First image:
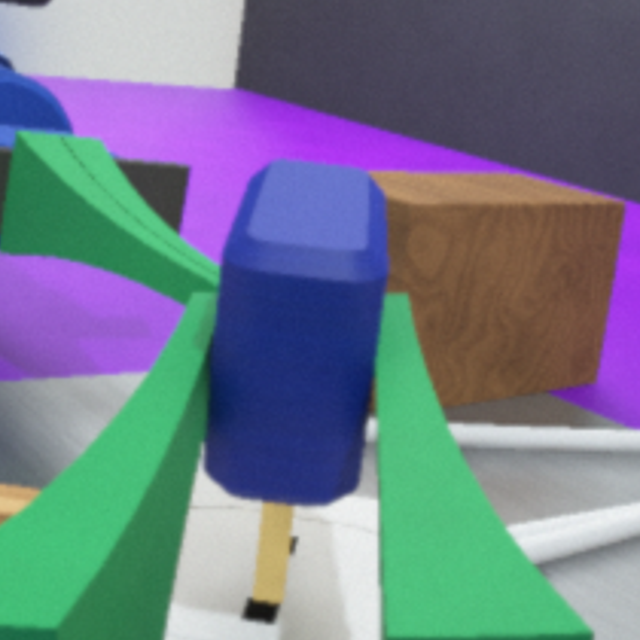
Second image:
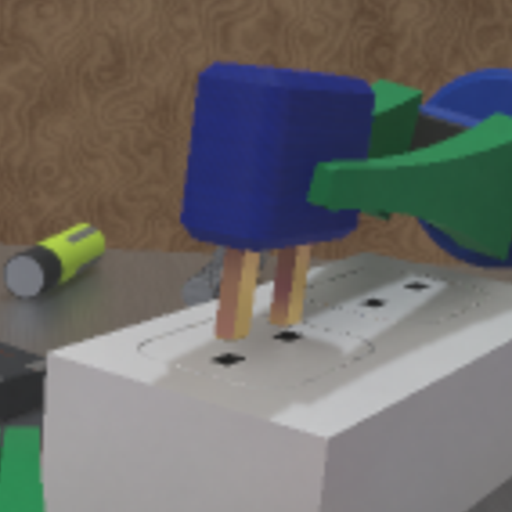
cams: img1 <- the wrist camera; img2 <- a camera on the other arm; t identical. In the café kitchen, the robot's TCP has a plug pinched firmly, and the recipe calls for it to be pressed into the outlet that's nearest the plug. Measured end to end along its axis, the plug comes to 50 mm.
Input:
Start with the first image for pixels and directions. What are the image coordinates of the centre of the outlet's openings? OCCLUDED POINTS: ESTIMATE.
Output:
(271, 575)
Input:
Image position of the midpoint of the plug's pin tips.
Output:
(274, 550)
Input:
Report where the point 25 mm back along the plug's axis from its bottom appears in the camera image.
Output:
(293, 385)
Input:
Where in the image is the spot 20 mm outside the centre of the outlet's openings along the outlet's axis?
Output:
(287, 442)
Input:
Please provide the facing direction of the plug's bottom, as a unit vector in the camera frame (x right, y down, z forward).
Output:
[-0.12, 0.97, 0.20]
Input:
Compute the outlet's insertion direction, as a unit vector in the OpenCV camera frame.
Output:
[-0.13, 0.99, 0.11]
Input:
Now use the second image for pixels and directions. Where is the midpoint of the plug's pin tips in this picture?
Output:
(258, 330)
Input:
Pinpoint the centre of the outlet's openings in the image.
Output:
(259, 347)
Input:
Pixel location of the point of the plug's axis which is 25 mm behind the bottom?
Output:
(276, 202)
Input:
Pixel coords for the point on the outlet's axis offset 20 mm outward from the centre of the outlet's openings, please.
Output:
(268, 247)
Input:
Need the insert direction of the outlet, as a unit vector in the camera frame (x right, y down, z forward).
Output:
[-0.05, 0.97, 0.24]
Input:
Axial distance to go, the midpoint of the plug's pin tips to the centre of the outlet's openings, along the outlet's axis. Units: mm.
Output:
3.6 mm
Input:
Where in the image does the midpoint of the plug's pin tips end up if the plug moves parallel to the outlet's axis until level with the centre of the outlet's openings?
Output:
(256, 348)
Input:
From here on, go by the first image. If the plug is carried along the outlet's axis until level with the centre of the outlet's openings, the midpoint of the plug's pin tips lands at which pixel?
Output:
(272, 572)
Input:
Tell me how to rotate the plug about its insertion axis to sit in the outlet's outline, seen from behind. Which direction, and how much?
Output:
Clockwise, 4 degrees
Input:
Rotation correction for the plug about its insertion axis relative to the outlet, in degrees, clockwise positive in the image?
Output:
+4
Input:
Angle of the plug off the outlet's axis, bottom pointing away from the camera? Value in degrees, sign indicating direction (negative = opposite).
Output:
5
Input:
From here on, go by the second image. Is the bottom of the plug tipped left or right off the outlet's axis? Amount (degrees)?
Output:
3° left
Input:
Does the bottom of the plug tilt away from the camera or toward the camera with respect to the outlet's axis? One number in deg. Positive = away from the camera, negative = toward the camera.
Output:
-4
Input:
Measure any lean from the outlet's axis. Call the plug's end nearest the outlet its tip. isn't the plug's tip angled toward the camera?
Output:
yes
